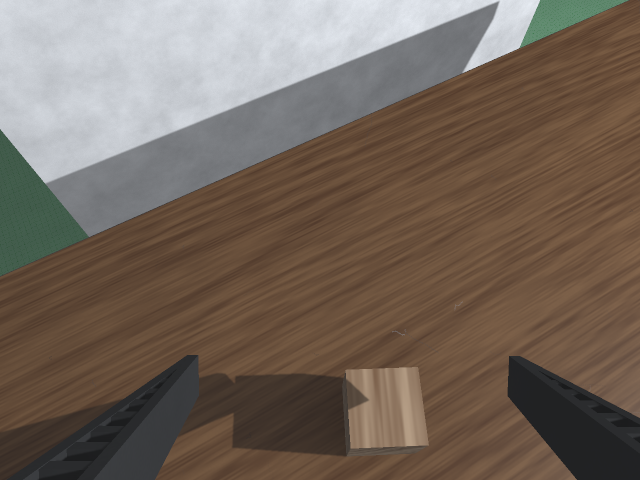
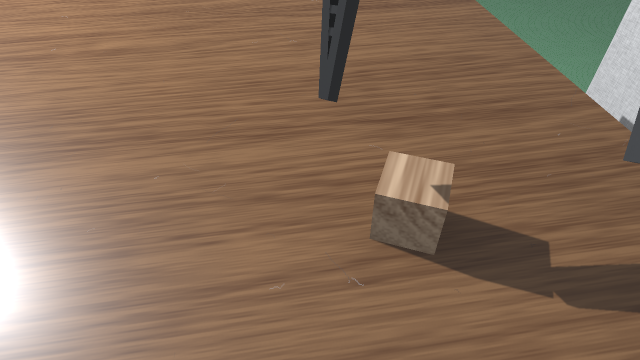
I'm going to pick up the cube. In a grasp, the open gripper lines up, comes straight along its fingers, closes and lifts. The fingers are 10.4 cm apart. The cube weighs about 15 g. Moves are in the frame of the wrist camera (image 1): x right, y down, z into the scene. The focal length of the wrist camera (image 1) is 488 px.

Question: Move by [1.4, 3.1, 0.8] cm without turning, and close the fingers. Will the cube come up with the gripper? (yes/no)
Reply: no

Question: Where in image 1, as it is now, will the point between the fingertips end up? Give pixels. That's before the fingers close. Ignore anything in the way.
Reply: [393, 457]

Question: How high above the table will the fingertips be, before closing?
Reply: 4.0 cm

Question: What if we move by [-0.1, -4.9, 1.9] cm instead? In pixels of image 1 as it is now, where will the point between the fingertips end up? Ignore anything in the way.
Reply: [348, 231]

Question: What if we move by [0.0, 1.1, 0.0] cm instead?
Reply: [353, 408]
